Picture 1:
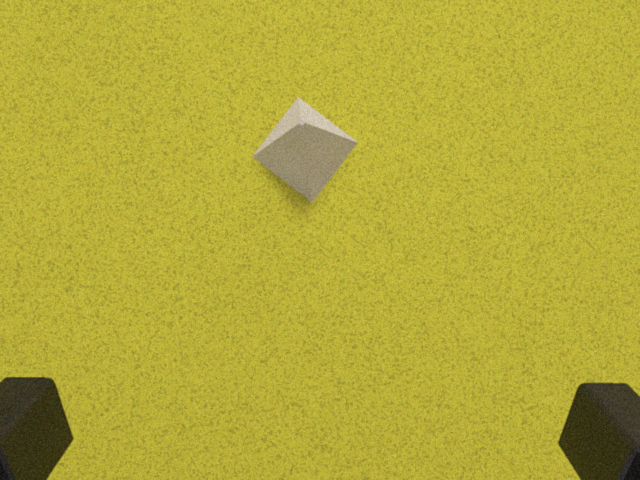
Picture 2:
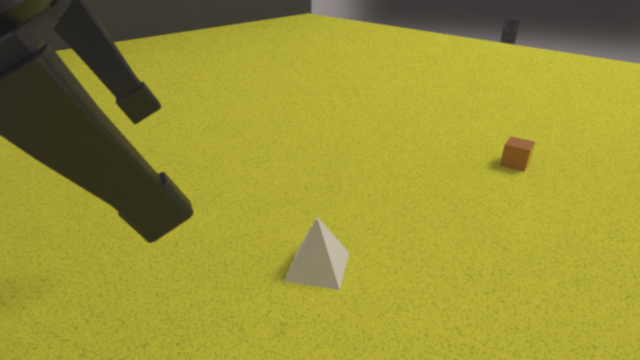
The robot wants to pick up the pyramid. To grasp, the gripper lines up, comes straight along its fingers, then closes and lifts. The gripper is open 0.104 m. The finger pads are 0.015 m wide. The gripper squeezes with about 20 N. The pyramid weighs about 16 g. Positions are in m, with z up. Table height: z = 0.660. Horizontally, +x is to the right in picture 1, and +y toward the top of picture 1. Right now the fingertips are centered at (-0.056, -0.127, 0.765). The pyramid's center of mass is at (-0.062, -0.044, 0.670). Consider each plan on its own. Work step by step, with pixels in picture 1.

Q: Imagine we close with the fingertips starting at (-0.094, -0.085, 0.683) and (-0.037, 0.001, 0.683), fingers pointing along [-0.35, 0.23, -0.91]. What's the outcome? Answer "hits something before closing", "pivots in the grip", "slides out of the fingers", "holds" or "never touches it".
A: Open fingertips: (226, 231) and (363, 28)
Their height above the table: 0.023 m
Way in: clear.
The fingers overlap it by 0.017 m from their tips.
Width at the pads: 0.017 m
Once gripped, the pads press on it about 25° from head-on.
Weight: about 16 g
Center of mass: (304, 143)
The pads can hold that.
Answer: holds

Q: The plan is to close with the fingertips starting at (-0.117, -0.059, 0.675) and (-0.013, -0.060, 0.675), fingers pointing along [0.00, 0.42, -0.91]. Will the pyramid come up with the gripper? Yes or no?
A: Open fingertips: (179, 173) and (414, 176)
Their height above the table: 0.015 m
Way in: clear.
The fingers overlap it by 0.006 m from their tips.
They meet a corner or a slope.
That's too steep for friction to hold.
Answer: No

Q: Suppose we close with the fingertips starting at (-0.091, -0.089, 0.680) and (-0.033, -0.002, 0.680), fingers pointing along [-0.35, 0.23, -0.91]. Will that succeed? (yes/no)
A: Open fingertips: (235, 241) and (369, 41)
Their height above the table: 0.020 m
Way in: clear.
The fingers overlap it by 0.017 m from their tips.
Width at the pads: 0.020 m
Once gripped, the pads press on it about 25° from head-on.
Weight: about 16 g
Center of mass: (304, 143)
The pads can hold that.
Answer: yes

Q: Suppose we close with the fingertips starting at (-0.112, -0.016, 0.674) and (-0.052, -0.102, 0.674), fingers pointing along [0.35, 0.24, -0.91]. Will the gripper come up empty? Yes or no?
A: Open fingertips: (193, 79) and (325, 270)
Their height above the table: 0.014 m
Way in: clear.
Between the pads: nothing. They close 0.005 m short of it.
Answer: Yes

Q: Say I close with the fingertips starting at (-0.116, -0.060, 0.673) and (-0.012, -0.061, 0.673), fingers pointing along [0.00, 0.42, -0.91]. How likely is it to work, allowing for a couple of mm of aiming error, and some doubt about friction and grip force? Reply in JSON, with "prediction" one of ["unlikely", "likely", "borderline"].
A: Open fingertips: (184, 176) and (416, 179)
Their height above the table: 0.013 m
Way in: clear.
The fingers overlap it by 0.006 m from their tips.
They meet a corner or a slope.
That's too steep for friction to hold.
Answer: {"prediction": "unlikely"}
